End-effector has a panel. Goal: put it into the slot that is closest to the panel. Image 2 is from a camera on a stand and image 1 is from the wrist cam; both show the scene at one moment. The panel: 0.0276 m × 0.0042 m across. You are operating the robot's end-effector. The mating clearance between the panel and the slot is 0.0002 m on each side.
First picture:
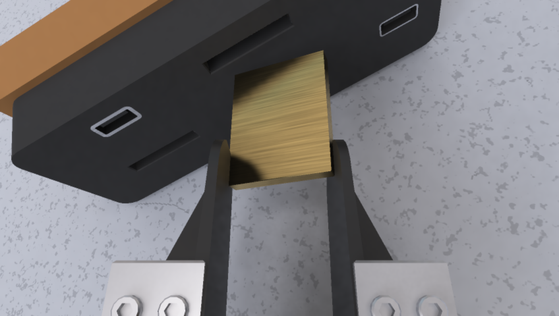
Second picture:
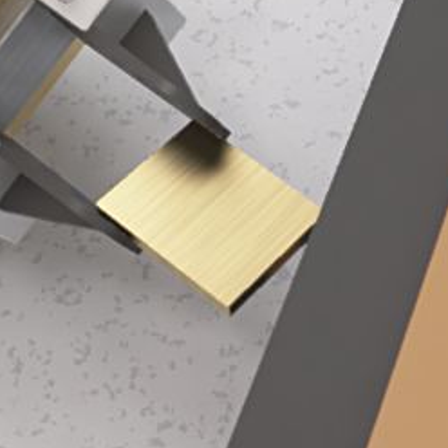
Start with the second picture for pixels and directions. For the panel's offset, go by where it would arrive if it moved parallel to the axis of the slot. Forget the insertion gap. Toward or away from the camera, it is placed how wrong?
Too far away from the camera

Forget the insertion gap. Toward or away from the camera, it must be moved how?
Toward the camera

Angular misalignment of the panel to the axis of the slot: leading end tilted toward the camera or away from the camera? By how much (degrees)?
9° toward

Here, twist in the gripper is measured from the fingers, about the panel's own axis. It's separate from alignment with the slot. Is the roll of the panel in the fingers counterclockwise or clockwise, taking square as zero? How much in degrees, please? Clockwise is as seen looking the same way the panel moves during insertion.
23° counterclockwise

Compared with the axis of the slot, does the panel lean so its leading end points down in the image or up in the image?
Down

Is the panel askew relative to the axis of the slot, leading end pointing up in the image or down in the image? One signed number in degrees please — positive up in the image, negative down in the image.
-20

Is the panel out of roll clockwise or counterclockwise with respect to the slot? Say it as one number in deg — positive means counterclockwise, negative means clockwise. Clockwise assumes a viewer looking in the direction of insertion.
+4

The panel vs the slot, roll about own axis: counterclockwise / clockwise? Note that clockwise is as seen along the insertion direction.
Counterclockwise
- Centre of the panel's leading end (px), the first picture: (279, 67)
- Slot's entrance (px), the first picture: (248, 44)
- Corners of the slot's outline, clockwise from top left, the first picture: (203, 64), (288, 13), (293, 25), (211, 73)
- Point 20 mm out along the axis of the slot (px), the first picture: (272, 94)
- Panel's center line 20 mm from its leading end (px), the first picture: (279, 126)
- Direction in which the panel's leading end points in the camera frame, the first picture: [0.00, -0.91, 0.41]
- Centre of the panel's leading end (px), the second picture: (278, 264)
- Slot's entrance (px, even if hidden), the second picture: (323, 237)
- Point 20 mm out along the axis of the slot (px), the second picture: (223, 211)
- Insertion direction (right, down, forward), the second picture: [0.94, 0.25, -0.21]
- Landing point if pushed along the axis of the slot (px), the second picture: (316, 274)
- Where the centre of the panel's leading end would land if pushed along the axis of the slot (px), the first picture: (270, 49)
